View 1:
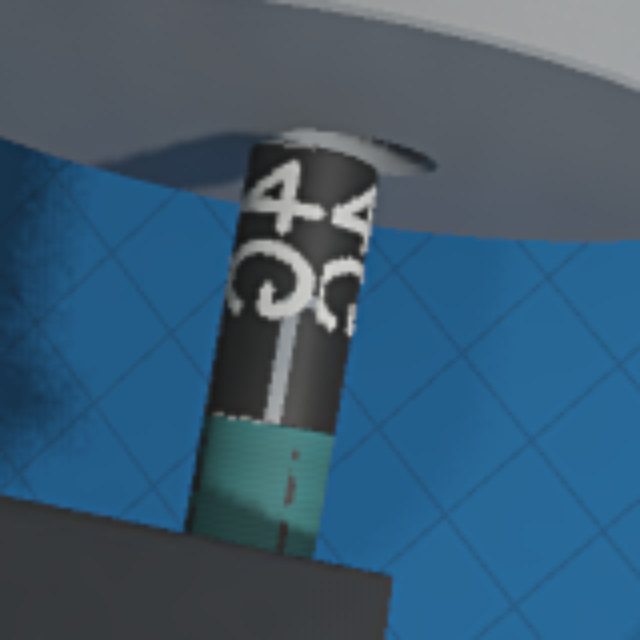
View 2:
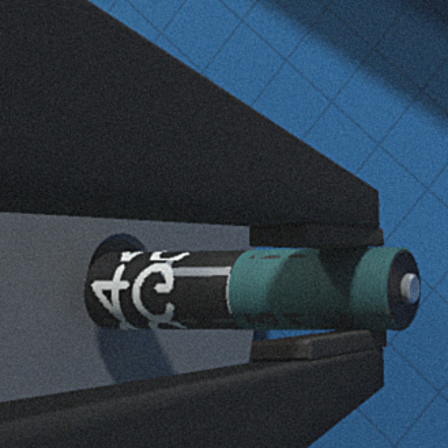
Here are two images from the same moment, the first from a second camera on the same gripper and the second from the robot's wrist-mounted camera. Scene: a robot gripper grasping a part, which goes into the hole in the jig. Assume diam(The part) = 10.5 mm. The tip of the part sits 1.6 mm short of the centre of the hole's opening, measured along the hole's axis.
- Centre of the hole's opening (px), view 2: (122, 281)
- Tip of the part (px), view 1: (316, 158)
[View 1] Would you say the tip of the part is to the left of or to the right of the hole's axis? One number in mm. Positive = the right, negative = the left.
-3.0
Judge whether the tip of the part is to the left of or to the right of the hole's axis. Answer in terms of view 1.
Left
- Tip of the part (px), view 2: (109, 290)
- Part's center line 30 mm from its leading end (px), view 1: (252, 523)
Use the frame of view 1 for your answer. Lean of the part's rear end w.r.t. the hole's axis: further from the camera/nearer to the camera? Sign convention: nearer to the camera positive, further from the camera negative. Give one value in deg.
-1
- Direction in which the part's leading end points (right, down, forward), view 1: [0.16, -0.99, 0.05]
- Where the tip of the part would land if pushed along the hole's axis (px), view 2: (100, 291)
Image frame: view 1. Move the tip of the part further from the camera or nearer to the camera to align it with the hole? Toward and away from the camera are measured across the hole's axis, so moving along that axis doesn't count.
Further
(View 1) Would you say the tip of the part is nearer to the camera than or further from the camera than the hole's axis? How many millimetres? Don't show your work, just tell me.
Nearer, 3.5 mm
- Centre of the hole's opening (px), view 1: (354, 154)
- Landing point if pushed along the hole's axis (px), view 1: (318, 138)
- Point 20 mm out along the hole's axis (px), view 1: (323, 389)
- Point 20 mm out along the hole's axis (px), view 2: (247, 275)
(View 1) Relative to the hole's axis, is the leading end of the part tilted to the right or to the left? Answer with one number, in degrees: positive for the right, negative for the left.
2
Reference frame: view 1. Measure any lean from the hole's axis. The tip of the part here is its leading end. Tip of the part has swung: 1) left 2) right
2
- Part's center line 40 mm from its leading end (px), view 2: (376, 288)
